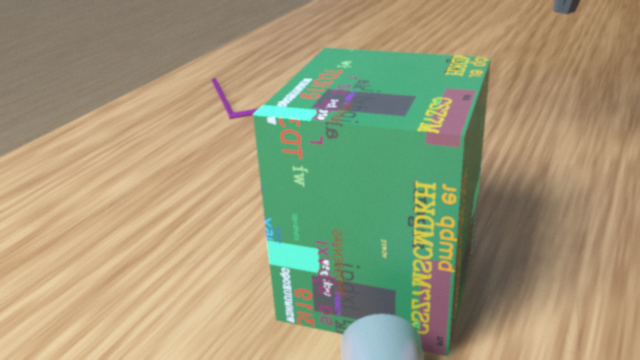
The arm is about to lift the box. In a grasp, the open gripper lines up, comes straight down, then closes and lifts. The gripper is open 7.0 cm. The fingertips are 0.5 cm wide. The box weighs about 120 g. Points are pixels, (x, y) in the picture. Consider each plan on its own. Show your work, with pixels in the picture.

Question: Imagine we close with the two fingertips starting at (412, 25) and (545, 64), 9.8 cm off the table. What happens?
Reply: Way in: clear.
Between the pads: nothing. They close 0.6 cm short of it.
Answer: The fingers miss it, and close on air.

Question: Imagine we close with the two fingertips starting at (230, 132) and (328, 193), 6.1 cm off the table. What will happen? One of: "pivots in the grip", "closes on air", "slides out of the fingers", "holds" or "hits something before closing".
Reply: Way in: a finger hits the box at (332, 116).
Answer: hits something before closing
